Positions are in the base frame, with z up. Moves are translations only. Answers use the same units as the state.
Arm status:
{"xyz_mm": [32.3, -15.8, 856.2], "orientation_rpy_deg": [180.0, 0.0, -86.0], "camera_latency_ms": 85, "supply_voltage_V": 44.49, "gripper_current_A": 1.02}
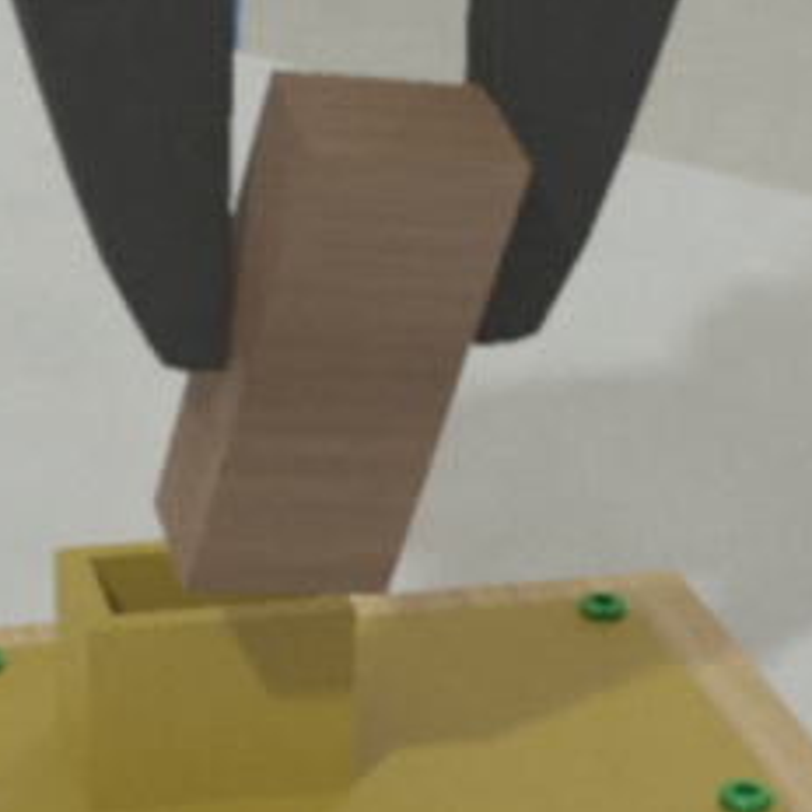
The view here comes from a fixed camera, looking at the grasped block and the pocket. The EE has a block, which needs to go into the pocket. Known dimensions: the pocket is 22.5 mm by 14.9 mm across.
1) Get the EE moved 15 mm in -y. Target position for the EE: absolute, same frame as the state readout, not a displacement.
[32.3, -30.8, 856.2]

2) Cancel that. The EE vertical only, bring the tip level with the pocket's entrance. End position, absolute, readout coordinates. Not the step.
[32.3, -15.8, 845.5]
